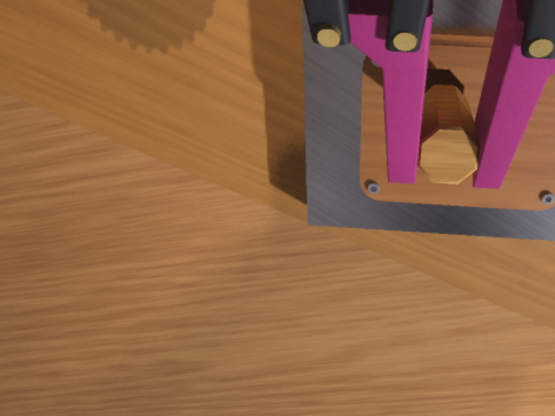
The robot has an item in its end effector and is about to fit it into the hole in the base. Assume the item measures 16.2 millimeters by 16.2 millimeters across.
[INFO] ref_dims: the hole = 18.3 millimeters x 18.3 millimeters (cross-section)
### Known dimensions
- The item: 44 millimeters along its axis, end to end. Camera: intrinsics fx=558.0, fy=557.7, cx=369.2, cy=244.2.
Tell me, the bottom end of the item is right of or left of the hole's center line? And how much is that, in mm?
1.8 mm right

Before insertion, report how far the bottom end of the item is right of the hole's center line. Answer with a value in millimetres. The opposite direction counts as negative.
1.8

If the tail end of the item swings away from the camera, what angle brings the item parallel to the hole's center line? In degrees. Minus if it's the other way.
0.0

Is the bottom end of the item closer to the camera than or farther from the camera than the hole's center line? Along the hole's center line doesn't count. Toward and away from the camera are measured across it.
Farther

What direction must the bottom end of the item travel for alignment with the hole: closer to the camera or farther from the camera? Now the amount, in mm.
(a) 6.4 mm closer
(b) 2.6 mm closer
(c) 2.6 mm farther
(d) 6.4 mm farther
b
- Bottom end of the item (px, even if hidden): x=442, y=108
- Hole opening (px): x=435, y=96
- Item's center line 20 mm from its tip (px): x=444, y=127
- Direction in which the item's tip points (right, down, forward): [0.08, -0.50, 0.86]
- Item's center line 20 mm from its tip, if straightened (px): x=444, y=127
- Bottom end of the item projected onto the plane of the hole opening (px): x=441, y=102
